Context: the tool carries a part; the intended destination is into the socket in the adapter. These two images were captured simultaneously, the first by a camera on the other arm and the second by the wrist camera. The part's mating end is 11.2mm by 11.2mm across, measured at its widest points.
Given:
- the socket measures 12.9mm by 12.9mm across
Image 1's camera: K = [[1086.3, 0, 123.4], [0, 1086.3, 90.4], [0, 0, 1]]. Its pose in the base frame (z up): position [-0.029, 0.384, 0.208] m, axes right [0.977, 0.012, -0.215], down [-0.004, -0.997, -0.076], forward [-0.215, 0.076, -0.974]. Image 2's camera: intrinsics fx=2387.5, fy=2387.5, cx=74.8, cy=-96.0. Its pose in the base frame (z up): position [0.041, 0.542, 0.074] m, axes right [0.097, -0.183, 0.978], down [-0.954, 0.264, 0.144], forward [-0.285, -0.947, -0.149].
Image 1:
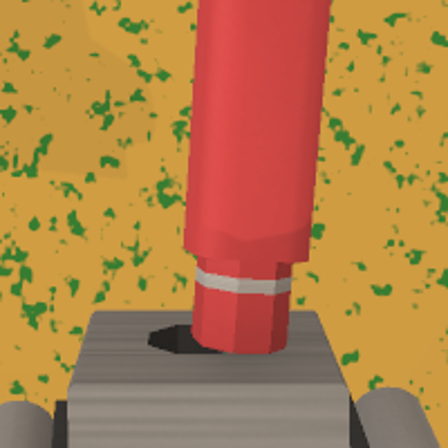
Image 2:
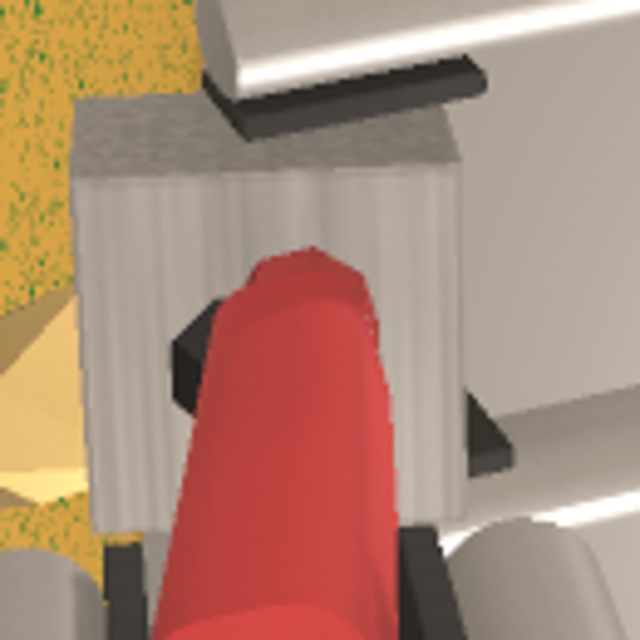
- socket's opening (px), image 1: [197, 338]
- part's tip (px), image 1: [238, 343]
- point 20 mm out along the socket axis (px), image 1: [195, 187]
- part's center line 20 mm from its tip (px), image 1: [250, 185]
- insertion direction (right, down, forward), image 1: [0.02, 1.00, 0.08]
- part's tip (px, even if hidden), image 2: [305, 314]
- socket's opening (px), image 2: [249, 368]
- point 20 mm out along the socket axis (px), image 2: [260, 495]
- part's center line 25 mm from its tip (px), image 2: [297, 442]
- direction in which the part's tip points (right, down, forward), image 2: [0.12, -0.20, 0.97]
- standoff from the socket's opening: 0.001 m
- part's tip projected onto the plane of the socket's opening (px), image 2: [304, 309]
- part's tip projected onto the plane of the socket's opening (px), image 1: [238, 349]
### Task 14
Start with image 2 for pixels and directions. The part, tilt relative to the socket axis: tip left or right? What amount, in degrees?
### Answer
4° right
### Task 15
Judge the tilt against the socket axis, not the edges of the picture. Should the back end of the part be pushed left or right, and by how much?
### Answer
Right, 4°
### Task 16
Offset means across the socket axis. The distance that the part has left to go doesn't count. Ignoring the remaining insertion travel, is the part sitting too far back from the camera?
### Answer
No.
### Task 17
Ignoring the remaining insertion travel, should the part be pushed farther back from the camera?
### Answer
Yes.
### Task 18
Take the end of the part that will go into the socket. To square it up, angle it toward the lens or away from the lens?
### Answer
Toward the lens
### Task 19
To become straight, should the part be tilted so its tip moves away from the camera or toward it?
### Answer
It should be tilted so its tip moves toward the camera.
